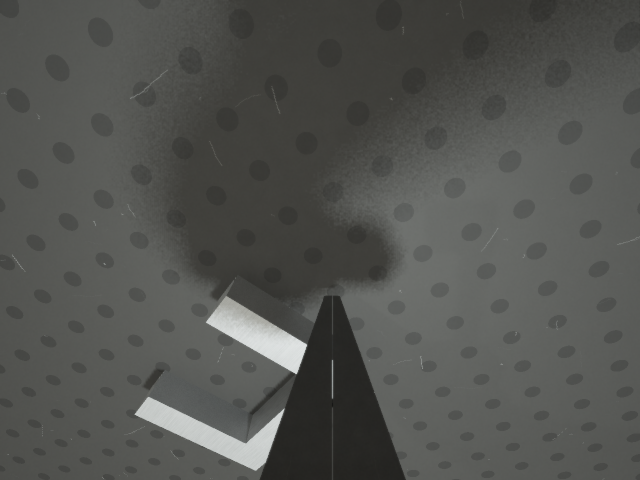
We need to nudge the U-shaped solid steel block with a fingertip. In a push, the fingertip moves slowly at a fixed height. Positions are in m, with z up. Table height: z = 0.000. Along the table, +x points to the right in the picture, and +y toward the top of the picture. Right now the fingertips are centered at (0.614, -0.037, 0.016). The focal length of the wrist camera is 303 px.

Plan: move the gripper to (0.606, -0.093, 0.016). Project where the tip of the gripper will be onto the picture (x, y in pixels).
(319, 366)

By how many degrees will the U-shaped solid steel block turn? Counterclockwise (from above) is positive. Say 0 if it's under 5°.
-8
